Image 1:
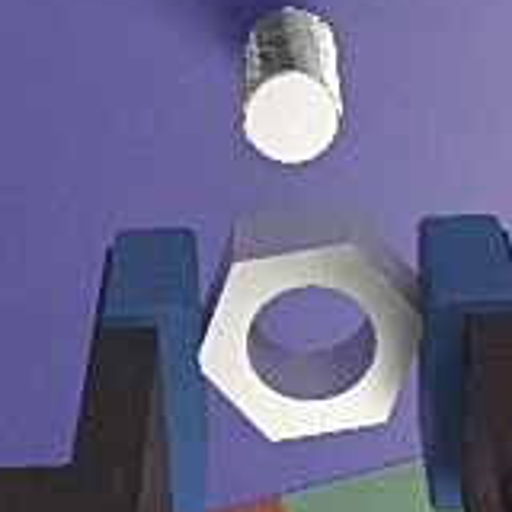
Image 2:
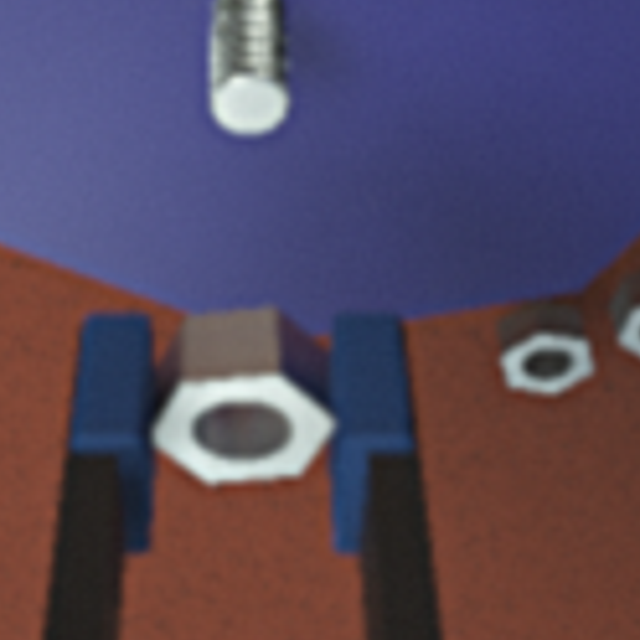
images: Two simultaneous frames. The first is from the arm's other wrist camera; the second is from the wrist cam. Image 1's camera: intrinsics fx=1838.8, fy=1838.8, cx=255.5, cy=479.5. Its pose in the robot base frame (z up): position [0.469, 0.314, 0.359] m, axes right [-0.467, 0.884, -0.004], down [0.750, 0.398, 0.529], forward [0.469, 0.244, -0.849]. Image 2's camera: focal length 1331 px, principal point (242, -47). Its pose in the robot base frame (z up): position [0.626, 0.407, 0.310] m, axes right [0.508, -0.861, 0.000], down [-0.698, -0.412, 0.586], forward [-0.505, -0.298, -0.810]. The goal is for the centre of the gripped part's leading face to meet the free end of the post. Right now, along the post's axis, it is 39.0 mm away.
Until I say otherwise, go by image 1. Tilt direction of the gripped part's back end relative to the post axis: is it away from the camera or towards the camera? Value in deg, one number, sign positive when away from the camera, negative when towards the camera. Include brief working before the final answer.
If it were straight, the gripped part would be seen about 26° from end-on
It's seen about 26° from end-on
Its back end leans 26 - 26 = 0°
Answer: 0
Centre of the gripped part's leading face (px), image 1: (308, 296)
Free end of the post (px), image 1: (291, 119)
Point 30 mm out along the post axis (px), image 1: (295, 245)
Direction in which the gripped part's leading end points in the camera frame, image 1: [0.00, -0.53, 0.85]
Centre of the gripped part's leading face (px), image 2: (242, 359)
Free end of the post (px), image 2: (249, 106)
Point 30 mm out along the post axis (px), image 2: (250, 293)
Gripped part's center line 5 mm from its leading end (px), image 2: (242, 400)
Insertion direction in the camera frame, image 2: [0.00, -0.59, 0.81]
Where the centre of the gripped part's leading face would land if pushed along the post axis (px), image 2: (242, 103)
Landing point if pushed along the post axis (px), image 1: (300, 123)
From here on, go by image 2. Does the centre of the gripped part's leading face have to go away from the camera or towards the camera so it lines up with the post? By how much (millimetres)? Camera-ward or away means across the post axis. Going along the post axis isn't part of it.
0.5 mm away
